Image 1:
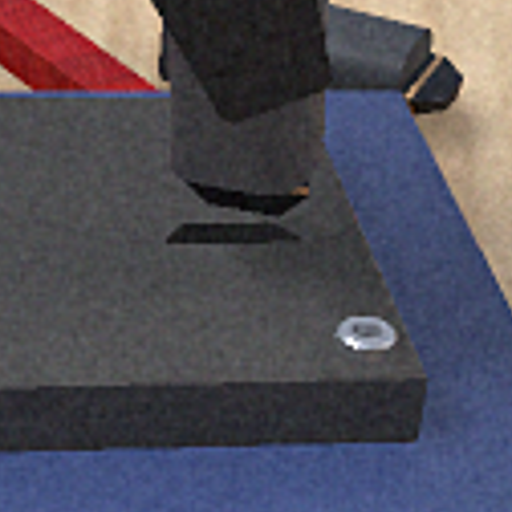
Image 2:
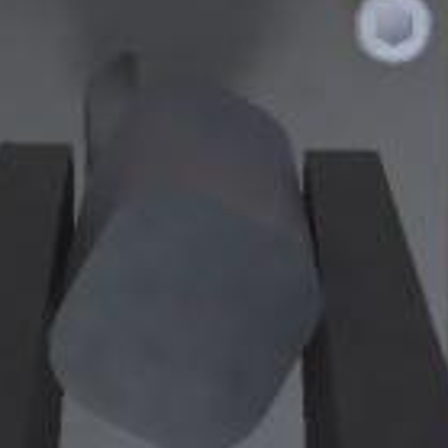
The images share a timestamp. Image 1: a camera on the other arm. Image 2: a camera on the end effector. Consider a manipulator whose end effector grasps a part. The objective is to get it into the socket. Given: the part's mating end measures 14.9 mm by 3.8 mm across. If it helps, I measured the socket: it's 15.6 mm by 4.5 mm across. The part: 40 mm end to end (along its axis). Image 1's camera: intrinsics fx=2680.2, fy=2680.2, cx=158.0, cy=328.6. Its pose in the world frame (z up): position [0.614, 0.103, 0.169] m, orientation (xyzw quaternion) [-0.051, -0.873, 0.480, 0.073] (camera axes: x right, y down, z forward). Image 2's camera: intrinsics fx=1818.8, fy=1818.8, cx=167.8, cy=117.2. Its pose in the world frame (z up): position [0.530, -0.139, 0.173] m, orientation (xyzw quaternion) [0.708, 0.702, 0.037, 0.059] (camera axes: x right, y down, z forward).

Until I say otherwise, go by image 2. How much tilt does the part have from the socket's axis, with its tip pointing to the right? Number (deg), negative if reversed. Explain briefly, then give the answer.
Tip at (188, 159)
30 mm back along its center line: (186, 272)
If it were straight, that would be at (179, 233)
The difference has a component of 6.7 px to the right
At about 15.56 px/mm, that's 6.7 / 15.56 = 0.4 mm
Its tail end leans asin(0.4 / 30) = 1° that way, so its tip points to the left
=> -1

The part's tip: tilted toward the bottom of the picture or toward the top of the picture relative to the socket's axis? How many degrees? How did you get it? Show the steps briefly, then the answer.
Tip at (188, 159)
30 mm back along its center line: (186, 272)
If it were straight, that would be at (179, 233)
The difference has a component of 39.0 px toward the bottom of the picture
At about 15.27 px/mm, that's 39.0 / 15.27 = 2.6 mm
Its tail end leans asin(2.6 / 30) = 5° that way, so its tip points toward the top of the picture
=> 5 deg up

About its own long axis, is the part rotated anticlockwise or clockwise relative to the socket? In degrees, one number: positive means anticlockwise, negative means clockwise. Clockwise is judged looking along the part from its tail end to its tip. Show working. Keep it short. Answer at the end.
Across its tip, its midline runs from (176, 153) to (200, 165)
Matched to the socket, that would run from (175, 159) to (201, 159)
So it's rolled about 29° clockwise
=> -29
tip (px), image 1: (245, 206)
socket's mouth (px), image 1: (231, 232)
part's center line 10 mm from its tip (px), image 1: (247, 124)
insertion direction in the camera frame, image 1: [-0.08, 0.85, 0.53]
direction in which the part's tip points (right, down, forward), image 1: [0.00, 0.83, 0.55]
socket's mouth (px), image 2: (111, 142)
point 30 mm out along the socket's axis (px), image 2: (83, 208)
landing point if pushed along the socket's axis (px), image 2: (190, 146)
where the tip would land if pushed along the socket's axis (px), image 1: (239, 263)

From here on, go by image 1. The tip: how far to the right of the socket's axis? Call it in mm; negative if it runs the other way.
1.3

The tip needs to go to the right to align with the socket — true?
no
